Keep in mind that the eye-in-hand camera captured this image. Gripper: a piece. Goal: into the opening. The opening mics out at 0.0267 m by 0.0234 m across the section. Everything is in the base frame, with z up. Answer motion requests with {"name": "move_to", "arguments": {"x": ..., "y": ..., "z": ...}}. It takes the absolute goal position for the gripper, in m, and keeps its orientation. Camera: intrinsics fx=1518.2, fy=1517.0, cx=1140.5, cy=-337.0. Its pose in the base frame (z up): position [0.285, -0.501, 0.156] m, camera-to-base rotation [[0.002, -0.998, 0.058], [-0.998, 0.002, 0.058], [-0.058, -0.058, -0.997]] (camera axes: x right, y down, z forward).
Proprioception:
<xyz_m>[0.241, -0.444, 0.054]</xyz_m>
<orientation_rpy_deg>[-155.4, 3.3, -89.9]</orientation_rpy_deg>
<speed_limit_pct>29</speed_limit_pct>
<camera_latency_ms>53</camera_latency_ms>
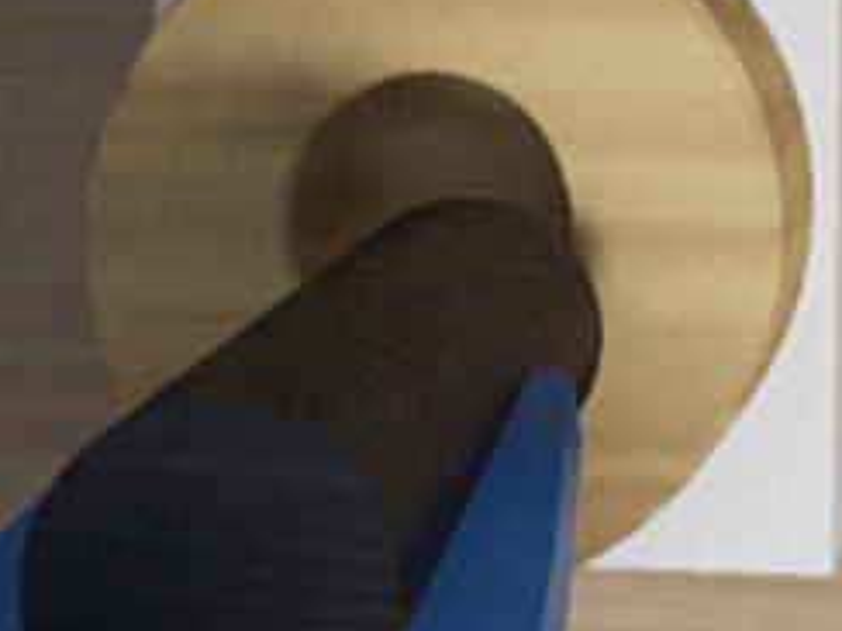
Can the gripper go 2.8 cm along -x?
{"name": "move_to", "arguments": {"x": 0.213, "y": -0.444, "z": 0.054}}

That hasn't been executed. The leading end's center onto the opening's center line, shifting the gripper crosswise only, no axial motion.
{"name": "move_to", "arguments": {"x": 0.247, "y": -0.437, "z": 0.054}}

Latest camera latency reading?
53 ms
